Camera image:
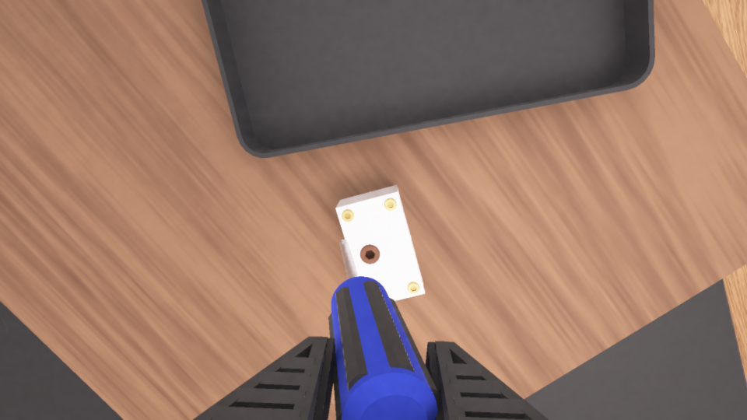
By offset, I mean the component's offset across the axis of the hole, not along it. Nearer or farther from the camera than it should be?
nearer

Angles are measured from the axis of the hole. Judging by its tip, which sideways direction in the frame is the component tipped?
Left

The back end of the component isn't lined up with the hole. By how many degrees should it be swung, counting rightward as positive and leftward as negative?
-9°

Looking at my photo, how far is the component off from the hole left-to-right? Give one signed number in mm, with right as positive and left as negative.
-16 mm

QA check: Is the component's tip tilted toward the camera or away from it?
The tip is tilted 5° away from the camera.
